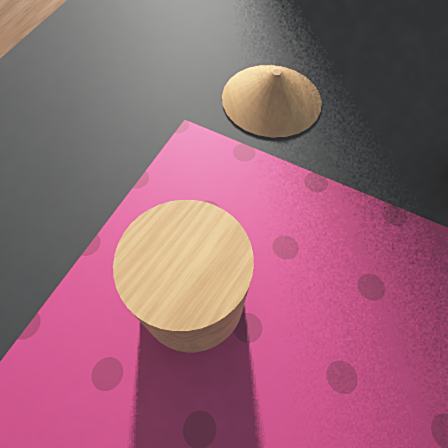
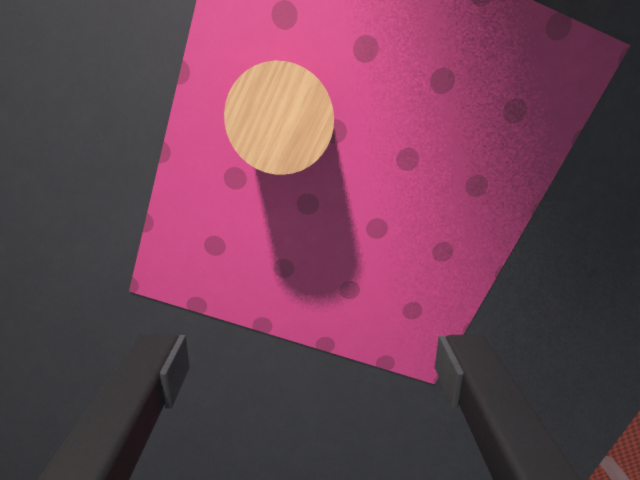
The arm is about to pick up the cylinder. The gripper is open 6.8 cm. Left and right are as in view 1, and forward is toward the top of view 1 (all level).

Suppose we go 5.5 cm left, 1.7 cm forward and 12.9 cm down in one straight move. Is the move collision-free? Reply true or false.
true
